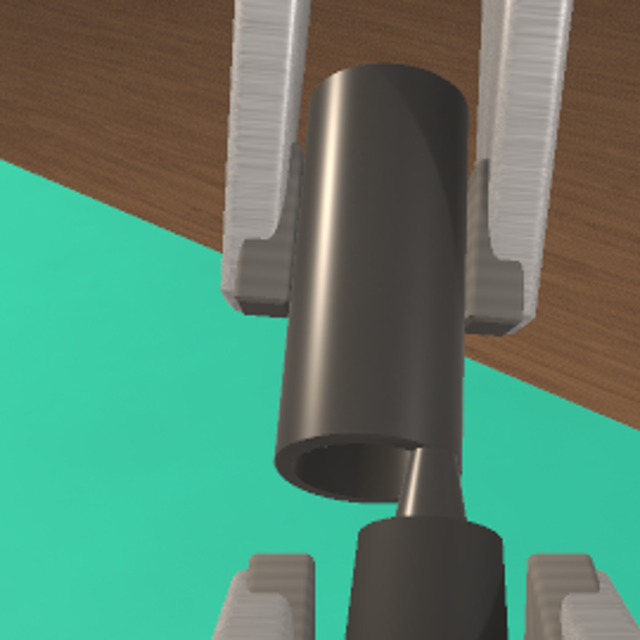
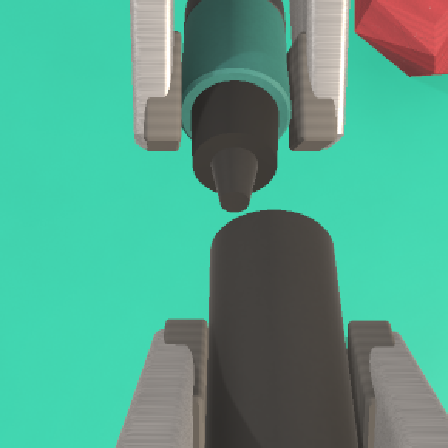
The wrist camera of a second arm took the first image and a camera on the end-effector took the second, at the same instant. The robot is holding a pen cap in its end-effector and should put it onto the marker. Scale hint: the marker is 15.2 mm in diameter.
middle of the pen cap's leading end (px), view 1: (367, 472)
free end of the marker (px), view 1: (433, 455)
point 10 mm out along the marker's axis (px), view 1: (436, 362)
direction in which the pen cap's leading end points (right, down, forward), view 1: [-0.06, 0.83, -0.55]
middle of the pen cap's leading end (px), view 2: (271, 251)
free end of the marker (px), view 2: (234, 202)
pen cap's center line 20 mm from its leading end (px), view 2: (277, 360)
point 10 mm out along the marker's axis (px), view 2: (234, 251)
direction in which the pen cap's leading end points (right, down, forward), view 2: [0.01, -0.60, 0.80]
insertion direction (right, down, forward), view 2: [0.02, -0.60, 0.80]
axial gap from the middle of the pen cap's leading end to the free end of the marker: 1.4 mm
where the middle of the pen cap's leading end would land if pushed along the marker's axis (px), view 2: (271, 245)
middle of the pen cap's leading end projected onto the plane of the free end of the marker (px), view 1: (366, 485)
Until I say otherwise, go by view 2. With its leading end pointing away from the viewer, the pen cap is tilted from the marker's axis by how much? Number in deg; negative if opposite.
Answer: 0
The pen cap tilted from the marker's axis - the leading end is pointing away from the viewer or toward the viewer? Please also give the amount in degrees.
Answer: 0°
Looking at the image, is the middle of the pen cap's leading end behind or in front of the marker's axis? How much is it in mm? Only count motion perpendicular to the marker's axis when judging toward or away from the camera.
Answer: behind, 9.8 mm
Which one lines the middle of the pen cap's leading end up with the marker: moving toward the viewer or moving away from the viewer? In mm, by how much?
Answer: toward, 9.8 mm
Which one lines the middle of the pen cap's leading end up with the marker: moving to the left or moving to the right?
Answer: left
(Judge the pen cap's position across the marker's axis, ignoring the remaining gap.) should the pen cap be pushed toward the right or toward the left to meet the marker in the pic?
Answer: toward the left
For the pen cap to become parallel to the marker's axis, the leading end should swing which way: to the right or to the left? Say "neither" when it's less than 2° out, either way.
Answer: neither
